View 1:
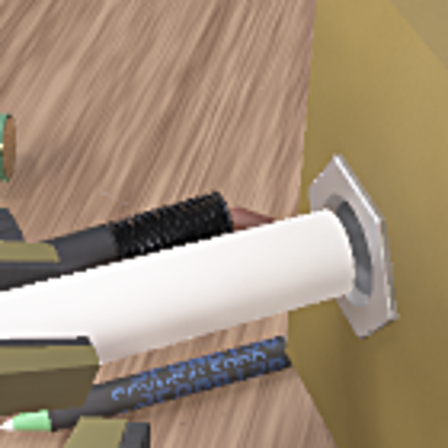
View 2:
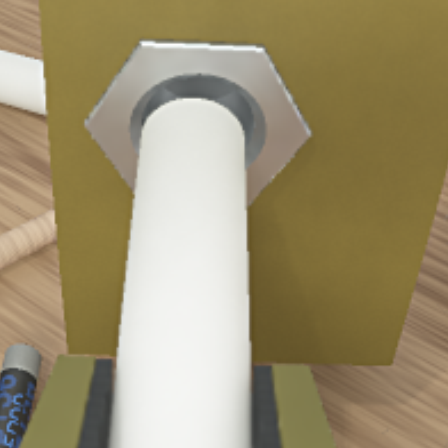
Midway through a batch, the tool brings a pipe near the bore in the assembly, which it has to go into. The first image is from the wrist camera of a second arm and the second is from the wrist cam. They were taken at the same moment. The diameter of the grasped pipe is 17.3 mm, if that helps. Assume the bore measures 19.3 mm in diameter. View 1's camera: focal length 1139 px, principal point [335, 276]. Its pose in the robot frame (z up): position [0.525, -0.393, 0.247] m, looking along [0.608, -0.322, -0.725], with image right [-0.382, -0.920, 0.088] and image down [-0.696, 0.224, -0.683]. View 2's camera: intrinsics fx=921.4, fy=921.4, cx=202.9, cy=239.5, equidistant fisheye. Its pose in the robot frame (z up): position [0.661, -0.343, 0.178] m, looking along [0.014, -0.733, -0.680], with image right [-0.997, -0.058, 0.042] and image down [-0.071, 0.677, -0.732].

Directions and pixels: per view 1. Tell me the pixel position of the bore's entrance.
[346, 250]
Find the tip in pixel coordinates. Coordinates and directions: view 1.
[335, 252]
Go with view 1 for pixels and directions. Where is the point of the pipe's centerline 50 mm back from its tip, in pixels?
[90, 318]
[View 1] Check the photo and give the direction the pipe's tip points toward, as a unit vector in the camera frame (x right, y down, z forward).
[0.90, -0.25, 0.35]
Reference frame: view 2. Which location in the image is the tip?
[192, 140]
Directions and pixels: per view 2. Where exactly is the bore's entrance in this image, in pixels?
[197, 131]
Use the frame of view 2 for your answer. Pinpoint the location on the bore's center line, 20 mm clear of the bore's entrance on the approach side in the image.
[195, 208]
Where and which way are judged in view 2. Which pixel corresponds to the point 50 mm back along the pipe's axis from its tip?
[183, 375]
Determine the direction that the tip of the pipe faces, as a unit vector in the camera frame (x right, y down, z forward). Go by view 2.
[0.02, -0.68, 0.73]
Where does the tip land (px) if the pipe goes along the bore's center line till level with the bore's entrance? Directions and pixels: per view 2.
[193, 133]
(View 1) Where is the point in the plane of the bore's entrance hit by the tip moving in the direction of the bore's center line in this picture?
[344, 249]
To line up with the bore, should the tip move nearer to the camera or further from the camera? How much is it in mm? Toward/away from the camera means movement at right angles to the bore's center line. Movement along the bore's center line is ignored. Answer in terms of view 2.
nearer, 0.5 mm
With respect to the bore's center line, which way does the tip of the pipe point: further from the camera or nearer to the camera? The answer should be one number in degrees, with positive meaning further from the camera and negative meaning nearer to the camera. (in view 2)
0
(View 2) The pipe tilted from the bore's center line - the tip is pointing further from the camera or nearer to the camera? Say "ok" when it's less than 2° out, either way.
ok
